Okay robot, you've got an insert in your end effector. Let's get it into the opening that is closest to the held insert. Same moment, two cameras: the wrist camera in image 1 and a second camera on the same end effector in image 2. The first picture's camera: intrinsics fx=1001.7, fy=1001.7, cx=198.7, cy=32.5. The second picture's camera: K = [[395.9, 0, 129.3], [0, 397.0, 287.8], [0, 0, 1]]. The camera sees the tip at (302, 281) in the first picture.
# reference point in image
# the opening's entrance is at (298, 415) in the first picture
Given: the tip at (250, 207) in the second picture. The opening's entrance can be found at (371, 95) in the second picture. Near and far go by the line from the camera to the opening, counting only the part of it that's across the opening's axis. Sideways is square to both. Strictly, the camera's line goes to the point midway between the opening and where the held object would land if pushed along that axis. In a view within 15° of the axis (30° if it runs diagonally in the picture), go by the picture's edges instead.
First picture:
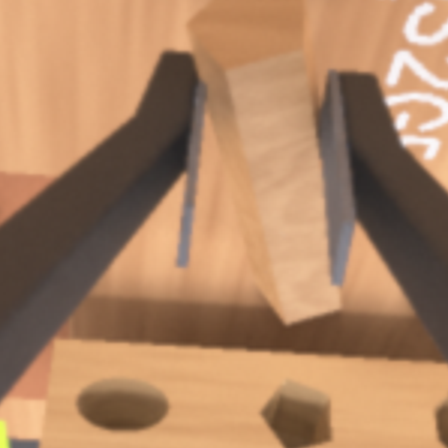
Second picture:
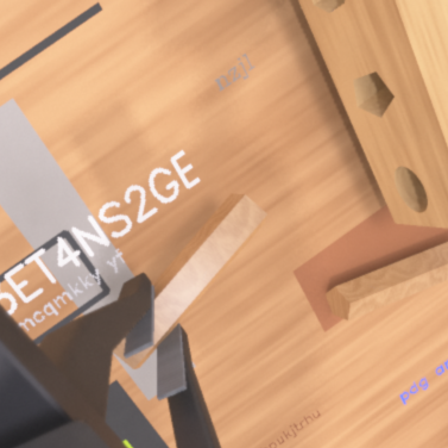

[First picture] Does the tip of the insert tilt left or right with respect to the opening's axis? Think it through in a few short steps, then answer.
Tip at (302, 281)
50 mm back along its center line: (268, 114)
If it were straight, that would be at (352, 112)
The difference has a component of 77.3 px left
At about 6.98 px/mm, that's 77.3 / 6.98 = 11.1 mm
Its back end leans asin(11.1 / 50) = 13° that way, so its tip points right
=> right

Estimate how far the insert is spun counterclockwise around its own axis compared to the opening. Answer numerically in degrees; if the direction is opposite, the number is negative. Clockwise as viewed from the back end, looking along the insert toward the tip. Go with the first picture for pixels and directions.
-3

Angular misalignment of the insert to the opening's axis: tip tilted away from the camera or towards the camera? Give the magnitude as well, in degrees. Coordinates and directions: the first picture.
away, 5 deg
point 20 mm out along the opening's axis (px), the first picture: (312, 377)
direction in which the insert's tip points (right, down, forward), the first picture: [0.17, 0.66, 0.73]
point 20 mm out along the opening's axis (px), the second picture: (326, 128)
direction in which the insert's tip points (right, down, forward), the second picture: [0.65, -0.76, -0.04]
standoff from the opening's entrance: 56.4 mm
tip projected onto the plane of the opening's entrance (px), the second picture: (375, 114)
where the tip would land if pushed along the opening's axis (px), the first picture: (265, 405)

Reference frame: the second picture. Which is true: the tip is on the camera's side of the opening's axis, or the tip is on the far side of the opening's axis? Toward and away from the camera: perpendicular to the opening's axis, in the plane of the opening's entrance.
far side

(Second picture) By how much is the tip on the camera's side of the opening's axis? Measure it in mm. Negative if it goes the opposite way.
-3.8

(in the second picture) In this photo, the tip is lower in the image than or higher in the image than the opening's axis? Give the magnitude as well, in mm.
lower, 6.5 mm

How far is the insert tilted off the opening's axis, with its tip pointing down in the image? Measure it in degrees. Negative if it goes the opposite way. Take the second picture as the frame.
-13
